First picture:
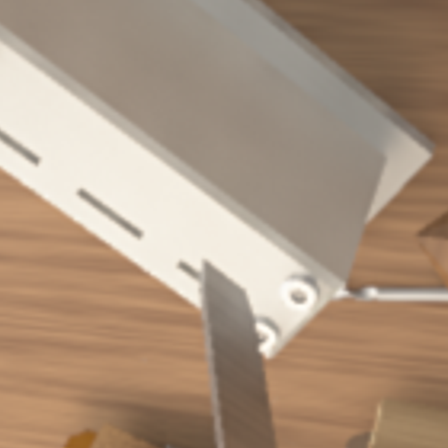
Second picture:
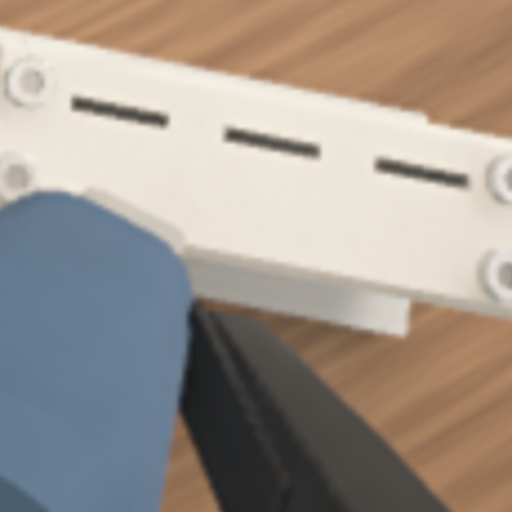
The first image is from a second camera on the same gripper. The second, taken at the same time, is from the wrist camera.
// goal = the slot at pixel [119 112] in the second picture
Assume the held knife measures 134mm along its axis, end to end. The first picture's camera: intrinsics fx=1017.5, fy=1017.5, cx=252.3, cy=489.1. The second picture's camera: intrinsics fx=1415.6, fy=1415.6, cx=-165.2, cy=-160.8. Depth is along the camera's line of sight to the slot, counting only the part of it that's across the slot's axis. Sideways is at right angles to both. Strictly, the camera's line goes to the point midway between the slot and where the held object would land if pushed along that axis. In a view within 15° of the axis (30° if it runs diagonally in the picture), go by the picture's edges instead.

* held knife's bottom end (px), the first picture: (224, 275)
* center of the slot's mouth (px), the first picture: (209, 284)
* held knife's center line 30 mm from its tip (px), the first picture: (243, 411)
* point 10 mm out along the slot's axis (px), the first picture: (193, 318)
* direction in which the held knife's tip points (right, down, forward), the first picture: [-0.11, -0.79, 0.60]
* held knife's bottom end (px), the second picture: (138, 209)
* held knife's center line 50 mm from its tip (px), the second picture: (103, 263)
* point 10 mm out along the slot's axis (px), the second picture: (143, 110)
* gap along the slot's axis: 10.8 mm
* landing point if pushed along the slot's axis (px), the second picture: (112, 205)
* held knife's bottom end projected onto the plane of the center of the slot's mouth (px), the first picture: (241, 239)

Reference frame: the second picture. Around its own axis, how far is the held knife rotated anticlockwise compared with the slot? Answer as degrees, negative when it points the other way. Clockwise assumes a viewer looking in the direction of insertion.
-15

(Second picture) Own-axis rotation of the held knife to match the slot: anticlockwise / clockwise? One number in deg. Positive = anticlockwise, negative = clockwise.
15

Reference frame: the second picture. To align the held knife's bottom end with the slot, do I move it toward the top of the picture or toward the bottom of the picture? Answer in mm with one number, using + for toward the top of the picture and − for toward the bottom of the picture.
12.1

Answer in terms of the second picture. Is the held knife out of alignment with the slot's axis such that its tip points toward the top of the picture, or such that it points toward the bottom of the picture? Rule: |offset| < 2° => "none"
up

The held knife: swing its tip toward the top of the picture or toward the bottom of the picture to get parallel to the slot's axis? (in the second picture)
down

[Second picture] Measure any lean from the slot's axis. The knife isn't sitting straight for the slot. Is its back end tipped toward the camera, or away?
Toward

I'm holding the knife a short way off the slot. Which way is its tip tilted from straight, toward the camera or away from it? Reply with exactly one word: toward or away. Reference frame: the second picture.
away

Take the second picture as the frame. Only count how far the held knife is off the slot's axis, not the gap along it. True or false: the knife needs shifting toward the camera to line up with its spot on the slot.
False

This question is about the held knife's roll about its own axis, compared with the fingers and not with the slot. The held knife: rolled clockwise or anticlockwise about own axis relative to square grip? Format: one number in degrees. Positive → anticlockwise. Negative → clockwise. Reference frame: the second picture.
-13

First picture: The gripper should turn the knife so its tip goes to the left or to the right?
So the tip goes to the right.

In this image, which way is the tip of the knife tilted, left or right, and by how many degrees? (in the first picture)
Left, 21 degrees
